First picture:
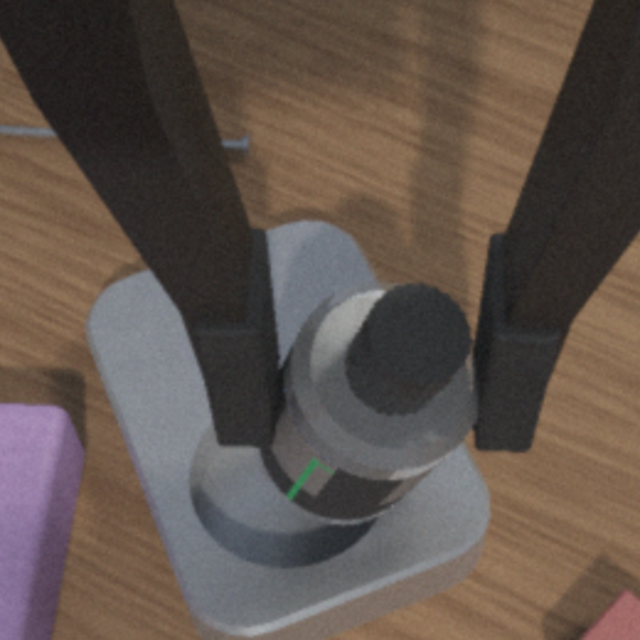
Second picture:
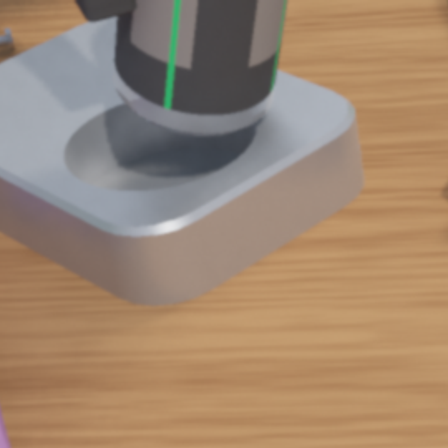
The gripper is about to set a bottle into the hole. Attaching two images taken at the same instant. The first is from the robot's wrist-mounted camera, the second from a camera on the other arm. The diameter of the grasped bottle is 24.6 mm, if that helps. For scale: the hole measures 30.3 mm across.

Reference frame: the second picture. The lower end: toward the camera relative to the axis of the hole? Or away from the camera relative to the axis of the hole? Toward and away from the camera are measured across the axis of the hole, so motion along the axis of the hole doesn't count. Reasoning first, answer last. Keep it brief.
The second picture: lower end at (192, 96), hole at (160, 139)
The first picture: lower end at (334, 446), hole at (289, 475)
Let g be the gap along the axis, d the offset away from the second picture's camera, and s the offset to the right in the second picture
s ≈ 6.3 mm
In the second picture it looks 5.5 mm out along the axis: 0.88 g + 0.47 d - 0.01 s = 5.5
In the first picture it looks 3.4 mm out along the axis: 0.45 g + 0.85 d - 0.28 s = 3.4
Solving: g = 4.3 mm, d = 3.8 mm
So: away
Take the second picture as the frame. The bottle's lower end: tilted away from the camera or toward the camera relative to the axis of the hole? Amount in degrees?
away, 9 degrees
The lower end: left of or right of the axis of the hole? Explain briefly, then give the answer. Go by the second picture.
Lower end at (192, 96), hole at (160, 139)
Gap along the axis ≈ 4.2 mm
Pushed straight in, it lands at (197, 120)
Its miss has a component of 40.6 px right
Scale that way ≈ 6.42 px/mm
Offset = 40.6 / 6.42 = 6.3 mm
So: right
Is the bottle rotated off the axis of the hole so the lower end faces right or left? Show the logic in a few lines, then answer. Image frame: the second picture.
Lower end at (192, 96)
10 mm back along its center line: (198, 40)
If it were straight, that would be at (180, 37)
The difference has a component of 17.1 px right
At about 6.62 px/mm, that's 17.1 / 6.62 = 2.6 mm
Its top leans asin(2.6 / 10) = 15° that way, so its lower end points left
So: left
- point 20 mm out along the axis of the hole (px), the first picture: (281, 409)
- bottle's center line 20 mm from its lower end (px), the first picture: (365, 405)
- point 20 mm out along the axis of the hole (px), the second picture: (132, 19)
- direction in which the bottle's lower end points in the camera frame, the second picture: [-0.20, 0.68, 0.71]
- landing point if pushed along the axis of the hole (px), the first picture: (335, 459)
